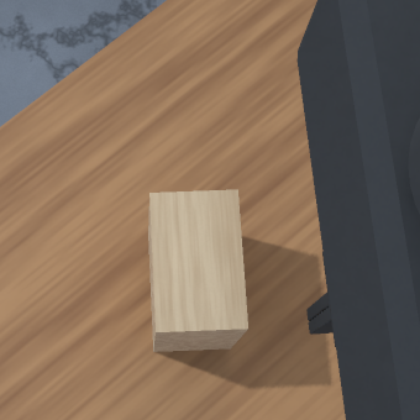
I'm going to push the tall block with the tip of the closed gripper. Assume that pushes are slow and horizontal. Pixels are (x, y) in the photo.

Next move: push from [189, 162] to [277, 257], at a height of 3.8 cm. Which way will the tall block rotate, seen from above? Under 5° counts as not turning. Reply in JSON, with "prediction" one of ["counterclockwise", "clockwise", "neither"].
{"prediction": "clockwise"}
